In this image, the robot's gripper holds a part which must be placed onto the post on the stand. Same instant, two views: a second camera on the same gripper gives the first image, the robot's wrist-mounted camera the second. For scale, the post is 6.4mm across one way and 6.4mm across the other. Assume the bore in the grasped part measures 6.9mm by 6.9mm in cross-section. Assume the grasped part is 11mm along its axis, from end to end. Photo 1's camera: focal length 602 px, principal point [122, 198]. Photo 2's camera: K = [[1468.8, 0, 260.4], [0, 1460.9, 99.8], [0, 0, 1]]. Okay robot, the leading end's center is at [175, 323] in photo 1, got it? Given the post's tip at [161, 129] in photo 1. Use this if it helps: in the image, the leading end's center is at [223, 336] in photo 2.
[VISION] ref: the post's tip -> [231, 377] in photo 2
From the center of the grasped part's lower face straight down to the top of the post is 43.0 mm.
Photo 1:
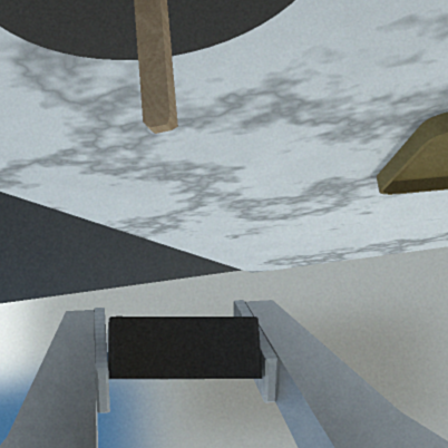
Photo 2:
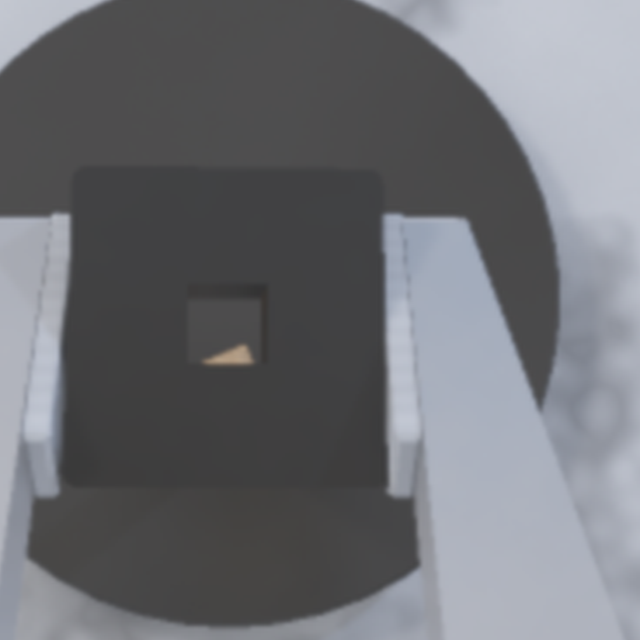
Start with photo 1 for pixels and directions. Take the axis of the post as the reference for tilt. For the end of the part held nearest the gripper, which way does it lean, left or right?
left
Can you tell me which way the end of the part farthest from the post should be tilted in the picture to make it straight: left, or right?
Right
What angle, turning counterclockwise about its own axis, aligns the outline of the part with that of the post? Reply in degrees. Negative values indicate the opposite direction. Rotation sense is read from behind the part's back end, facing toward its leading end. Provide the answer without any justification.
+22.8
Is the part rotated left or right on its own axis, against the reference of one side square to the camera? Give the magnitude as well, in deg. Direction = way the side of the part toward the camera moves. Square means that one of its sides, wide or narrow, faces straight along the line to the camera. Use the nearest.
right, 6.7 degrees
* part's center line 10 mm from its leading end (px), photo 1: [177, 373]
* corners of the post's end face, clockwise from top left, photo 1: [149, 127], [167, 124], [172, 130], [155, 133]
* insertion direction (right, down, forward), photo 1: [-0.06, -0.96, 0.28]
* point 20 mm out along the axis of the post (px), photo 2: [227, 361]
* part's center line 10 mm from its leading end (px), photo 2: [227, 324]
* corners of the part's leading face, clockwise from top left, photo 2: [79, 190], [367, 193], [373, 488], [70, 488]
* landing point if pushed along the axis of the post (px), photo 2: [232, 376]
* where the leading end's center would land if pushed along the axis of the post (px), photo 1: [160, 129]
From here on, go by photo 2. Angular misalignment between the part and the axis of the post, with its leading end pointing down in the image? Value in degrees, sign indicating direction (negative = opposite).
-0.6
